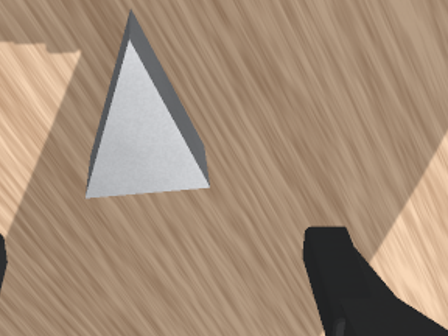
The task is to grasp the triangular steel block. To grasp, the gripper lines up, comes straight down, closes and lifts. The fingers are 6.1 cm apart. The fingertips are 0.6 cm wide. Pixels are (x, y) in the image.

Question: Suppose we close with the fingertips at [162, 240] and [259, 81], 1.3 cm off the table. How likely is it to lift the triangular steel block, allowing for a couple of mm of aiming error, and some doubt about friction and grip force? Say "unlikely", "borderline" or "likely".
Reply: borderline
